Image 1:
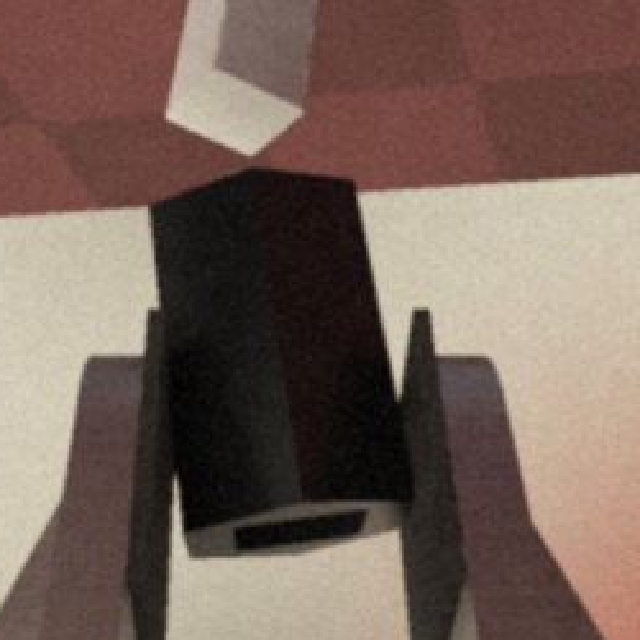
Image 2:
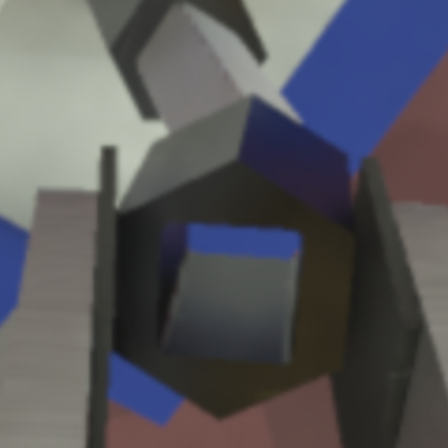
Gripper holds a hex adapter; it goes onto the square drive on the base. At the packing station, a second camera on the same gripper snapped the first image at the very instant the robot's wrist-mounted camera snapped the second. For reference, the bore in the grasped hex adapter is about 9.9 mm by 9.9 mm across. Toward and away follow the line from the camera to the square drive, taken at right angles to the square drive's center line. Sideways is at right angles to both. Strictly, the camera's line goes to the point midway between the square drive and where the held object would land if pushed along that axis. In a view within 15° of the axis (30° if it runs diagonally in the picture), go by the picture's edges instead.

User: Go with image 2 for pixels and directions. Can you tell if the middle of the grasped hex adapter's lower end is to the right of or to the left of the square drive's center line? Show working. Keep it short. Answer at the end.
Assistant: Leading end at [245, 202], square drive at [255, 164]
Gap along the axis ≈ 10.3 mm
Pushed straight on, it lands at [224, 162]
Its miss has a component of 26.0 px to the left
Scale that way ≈ 10.6 px/mm
Offset = 26.0 / 10.6 = 2.5 mm
Final answer: left
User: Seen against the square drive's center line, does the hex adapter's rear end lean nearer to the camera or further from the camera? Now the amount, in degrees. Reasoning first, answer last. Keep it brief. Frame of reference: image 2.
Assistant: Leading end at [245, 202]
20 mm back along its center line: [232, 268]
If it were straight, that would be at [298, 299]
The difference has a component of 54.5 px nearer to the camera
At about 11.71 px/mm, that's 54.5 / 11.71 = 4.7 mm
Its rear end leans asin(4.7 / 20) = 14° that way, so its leading end points further from the camera
Final answer: nearer, 14°
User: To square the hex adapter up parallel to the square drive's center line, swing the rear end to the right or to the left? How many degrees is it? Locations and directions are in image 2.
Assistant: right, 9°
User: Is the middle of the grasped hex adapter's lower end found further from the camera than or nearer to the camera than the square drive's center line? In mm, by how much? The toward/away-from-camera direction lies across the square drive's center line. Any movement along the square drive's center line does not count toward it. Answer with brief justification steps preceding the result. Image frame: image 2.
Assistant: Image 2: leading end at [245, 202], square drive at [255, 164]
Image 1: leading end at [252, 215], square drive at [233, 114]
Let g be the gap along the axis, d the offset away from image 2's camera, and s the offset to the right in image 2
s ≈ -2.5 mm
In image 2 it looks 2.5 mm out along the axis: 0.4 g + 0.92 d + 0.02 s = 2.5
In image 1 it looks 8.3 mm out along the axis: 0.81 g - 0.45 d + 0.37 s = 8.3
Solving: g = 10.4 mm, d = -1.8 mm
Final answer: nearer, 1.8 mm
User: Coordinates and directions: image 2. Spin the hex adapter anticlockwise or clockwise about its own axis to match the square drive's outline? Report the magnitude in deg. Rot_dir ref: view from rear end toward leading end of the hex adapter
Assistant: clockwise, 32°
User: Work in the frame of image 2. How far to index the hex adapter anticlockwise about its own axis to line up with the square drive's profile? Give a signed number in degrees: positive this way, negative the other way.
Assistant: -32
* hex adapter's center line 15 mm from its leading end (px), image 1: [277, 386]
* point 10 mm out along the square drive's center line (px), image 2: [278, 202]
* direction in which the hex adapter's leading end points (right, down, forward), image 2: [0.15, -0.32, 0.93]
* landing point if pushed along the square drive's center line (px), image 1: [266, 118]
